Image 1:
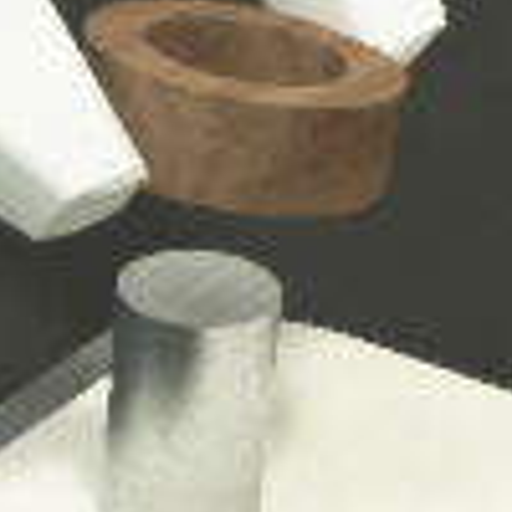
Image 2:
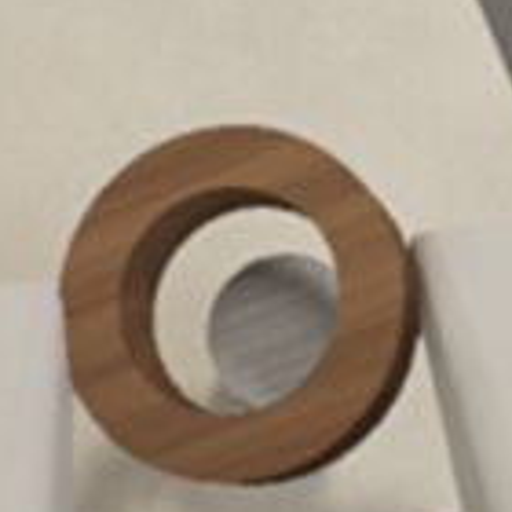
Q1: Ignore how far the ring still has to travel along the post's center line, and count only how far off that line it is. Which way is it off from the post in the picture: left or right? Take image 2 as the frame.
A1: Left
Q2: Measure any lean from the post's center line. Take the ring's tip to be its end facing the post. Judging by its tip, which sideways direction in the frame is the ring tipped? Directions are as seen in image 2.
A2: Right
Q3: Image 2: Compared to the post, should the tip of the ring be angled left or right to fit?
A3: Left.
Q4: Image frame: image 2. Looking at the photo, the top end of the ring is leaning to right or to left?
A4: left
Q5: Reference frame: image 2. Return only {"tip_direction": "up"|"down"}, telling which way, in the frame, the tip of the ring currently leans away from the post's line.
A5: {"tip_direction": "up"}
